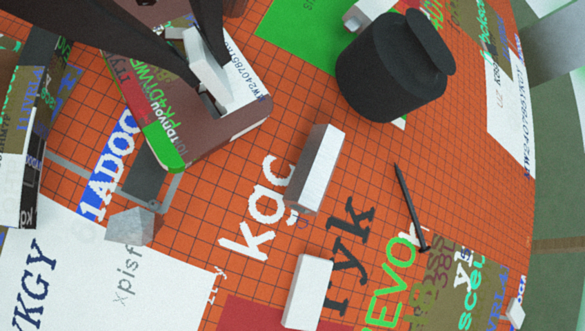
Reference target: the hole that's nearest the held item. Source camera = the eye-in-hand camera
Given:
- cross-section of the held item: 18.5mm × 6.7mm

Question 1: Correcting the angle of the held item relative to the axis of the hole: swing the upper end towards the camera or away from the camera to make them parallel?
away
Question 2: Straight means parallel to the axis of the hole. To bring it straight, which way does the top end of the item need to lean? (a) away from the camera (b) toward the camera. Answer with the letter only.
a
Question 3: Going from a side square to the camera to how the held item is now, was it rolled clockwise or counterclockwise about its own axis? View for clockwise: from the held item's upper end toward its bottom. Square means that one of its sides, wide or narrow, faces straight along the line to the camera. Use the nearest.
clockwise
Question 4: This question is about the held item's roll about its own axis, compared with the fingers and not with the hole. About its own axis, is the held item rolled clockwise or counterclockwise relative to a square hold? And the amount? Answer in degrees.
17° clockwise
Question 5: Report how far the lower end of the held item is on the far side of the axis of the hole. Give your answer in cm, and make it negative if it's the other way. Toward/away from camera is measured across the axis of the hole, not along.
+0.62
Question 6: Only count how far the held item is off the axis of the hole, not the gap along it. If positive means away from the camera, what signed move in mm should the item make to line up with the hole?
-6.2 mm
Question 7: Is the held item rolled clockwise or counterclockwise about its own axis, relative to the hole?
clockwise
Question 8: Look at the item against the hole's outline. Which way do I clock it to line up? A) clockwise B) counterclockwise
B
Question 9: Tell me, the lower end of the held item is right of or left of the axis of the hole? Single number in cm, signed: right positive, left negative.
+0.43
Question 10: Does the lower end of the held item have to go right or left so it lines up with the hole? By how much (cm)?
0.43 cm left
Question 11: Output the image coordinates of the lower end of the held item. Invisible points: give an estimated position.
(224, 88)
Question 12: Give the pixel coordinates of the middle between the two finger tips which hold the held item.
(210, 70)
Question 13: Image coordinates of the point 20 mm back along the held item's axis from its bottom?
(210, 69)
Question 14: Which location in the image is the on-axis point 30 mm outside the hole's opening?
(220, 69)
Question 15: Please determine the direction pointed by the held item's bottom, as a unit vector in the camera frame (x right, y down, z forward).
[0.10, 0.16, 0.98]
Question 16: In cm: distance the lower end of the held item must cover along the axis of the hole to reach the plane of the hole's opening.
0.40 cm
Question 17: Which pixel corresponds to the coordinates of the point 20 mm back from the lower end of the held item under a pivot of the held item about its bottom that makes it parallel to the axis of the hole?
(232, 68)
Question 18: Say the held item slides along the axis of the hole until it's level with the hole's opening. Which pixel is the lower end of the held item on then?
(223, 92)
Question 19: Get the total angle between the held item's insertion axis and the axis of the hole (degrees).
27
